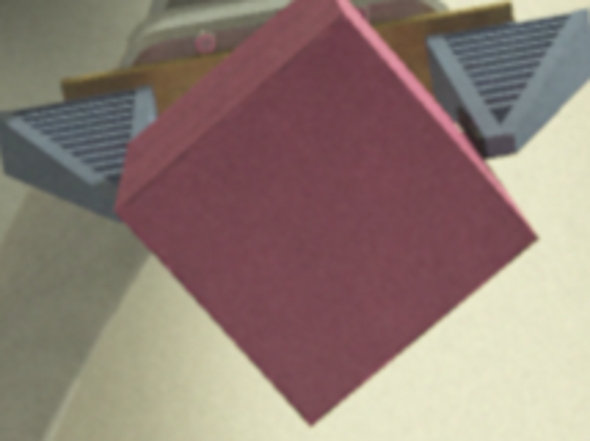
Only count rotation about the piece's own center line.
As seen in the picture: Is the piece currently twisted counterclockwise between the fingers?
Yes
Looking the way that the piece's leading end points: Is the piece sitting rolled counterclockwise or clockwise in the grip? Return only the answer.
Clockwise
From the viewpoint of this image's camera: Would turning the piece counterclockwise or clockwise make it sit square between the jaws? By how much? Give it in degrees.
Clockwise, 31 degrees
